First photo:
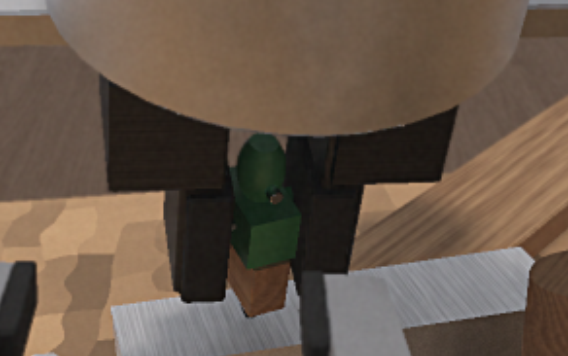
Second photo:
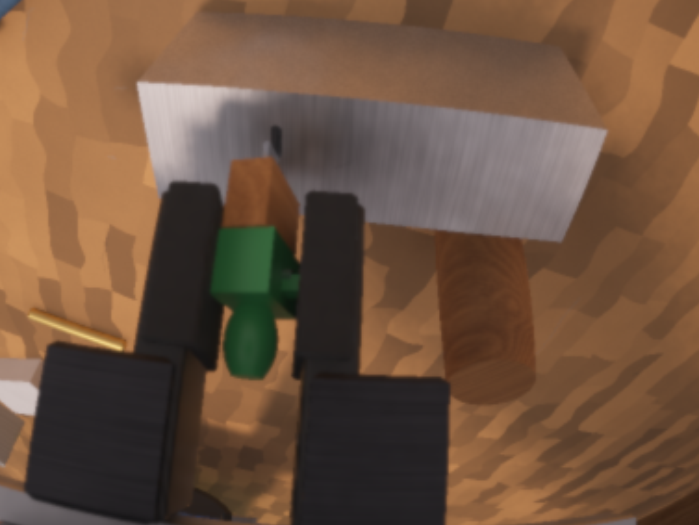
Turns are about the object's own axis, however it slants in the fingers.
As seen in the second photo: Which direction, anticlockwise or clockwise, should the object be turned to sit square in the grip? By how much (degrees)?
16.1° clockwise
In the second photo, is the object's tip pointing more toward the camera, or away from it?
Away
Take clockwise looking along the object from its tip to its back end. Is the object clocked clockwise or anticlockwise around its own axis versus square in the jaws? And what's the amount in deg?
16.1° clockwise
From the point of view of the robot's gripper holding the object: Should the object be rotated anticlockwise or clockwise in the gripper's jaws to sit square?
Clockwise
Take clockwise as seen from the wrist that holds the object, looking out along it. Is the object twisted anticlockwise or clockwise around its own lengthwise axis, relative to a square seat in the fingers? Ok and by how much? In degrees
16.1° anticlockwise
